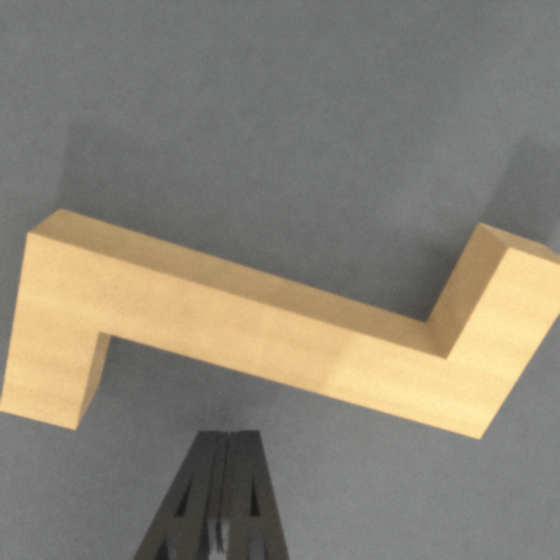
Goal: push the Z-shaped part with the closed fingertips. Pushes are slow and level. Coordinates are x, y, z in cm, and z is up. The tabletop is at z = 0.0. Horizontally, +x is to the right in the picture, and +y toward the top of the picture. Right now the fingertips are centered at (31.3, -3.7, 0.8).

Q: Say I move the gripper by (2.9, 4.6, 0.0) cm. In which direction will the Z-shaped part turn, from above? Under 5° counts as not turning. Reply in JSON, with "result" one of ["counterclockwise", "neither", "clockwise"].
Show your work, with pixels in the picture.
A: The push goes from (229, 445) to (382, 243).
In the picture, it goes mostly up.
The center of mass is at (275, 326).
The push's line passes right of the center of mass.
Pushing up, right of the center of mass, turns it counterclockwise.
Answer: {"result": "counterclockwise"}
